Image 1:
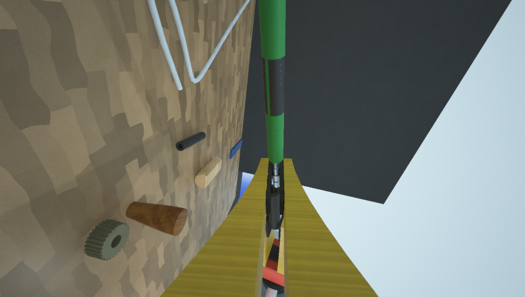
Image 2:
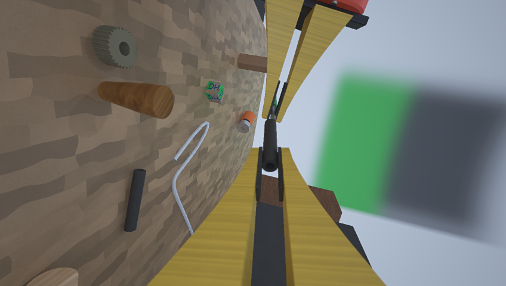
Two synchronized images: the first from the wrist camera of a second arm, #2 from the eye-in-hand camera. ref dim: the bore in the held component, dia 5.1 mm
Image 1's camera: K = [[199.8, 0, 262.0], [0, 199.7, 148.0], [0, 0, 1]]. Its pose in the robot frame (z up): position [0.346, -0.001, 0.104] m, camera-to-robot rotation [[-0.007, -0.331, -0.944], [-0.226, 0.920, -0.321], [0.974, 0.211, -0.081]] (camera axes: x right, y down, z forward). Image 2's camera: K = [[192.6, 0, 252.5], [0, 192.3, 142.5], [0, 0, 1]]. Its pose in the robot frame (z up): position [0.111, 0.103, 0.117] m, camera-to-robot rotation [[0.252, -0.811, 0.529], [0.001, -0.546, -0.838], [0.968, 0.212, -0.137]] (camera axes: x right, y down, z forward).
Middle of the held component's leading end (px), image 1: (273, 190)
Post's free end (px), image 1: (276, 185)
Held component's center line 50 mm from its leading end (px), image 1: (274, 222)
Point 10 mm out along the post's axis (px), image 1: (276, 193)
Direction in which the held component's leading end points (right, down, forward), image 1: [-0.06, -0.70, -0.71]
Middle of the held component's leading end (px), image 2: (270, 123)
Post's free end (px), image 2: (273, 120)
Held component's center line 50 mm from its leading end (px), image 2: (269, 162)
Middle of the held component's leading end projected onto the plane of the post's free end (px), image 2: (270, 120)
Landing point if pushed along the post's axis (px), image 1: (273, 184)
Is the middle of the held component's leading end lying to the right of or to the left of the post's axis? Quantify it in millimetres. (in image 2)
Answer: Left, 2.1 mm
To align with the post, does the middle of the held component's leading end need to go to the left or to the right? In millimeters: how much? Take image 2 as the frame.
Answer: Right, 2.1 mm
